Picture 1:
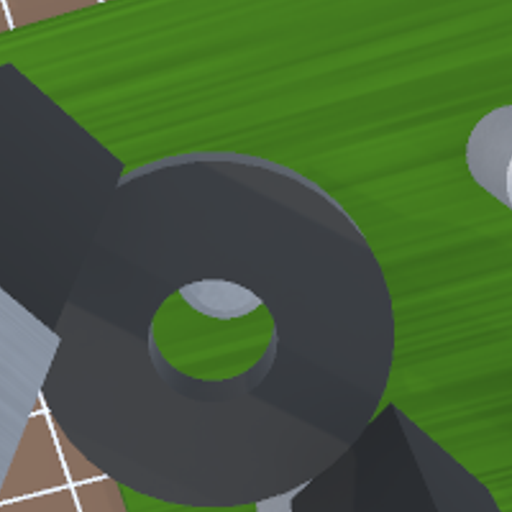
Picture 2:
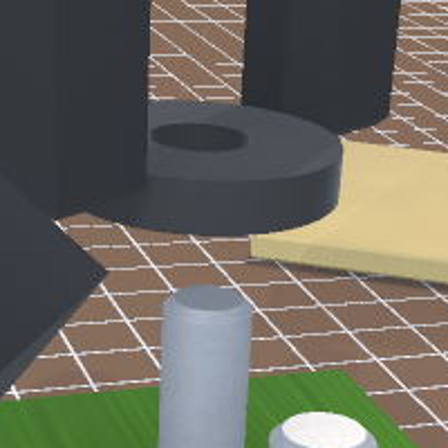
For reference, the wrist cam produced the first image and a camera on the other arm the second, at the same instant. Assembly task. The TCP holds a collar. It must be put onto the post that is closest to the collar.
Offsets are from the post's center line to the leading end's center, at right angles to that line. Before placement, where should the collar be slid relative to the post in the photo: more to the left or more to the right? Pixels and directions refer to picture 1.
It should be slid more to the right.

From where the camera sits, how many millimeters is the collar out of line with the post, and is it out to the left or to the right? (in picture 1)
1.4 mm, to the left

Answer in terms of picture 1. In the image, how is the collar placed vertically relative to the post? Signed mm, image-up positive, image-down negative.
-1.8 mm

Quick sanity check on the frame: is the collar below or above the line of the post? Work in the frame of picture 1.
Below

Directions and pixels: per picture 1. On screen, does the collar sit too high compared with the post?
No
